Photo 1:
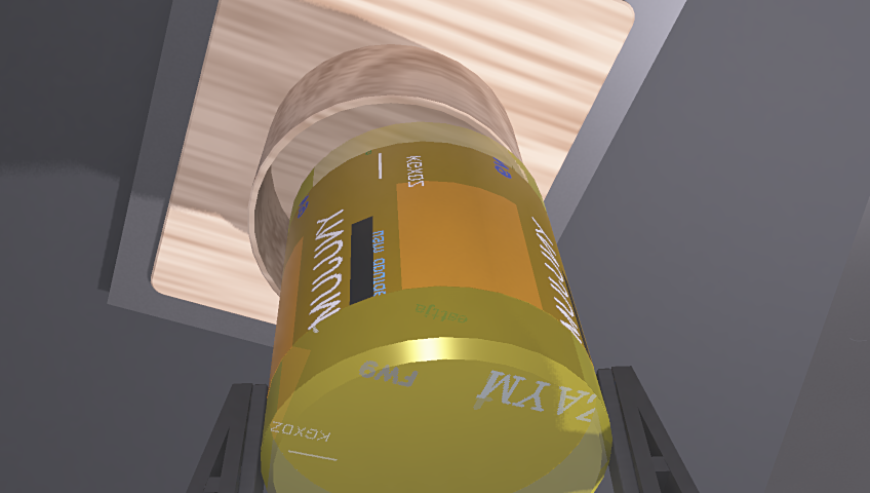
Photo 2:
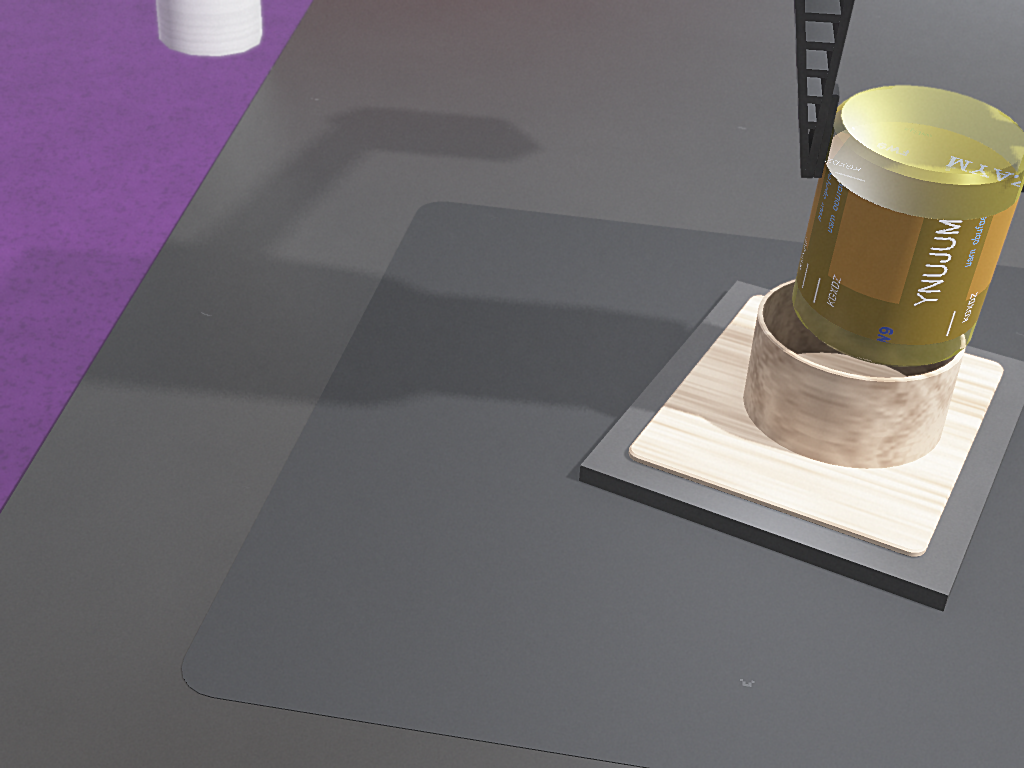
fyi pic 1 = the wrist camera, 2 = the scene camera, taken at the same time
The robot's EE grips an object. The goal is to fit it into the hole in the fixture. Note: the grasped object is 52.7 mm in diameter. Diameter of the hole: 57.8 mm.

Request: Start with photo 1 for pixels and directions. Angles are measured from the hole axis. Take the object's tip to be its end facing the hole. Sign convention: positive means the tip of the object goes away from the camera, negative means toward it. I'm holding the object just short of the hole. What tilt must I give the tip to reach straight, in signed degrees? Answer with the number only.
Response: 5
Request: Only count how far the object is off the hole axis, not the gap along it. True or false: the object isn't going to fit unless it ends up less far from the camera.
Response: False
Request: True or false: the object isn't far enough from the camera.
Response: True
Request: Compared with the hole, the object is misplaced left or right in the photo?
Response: Right
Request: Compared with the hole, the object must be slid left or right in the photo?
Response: Left
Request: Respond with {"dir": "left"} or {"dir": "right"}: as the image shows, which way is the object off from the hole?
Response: {"dir": "right"}
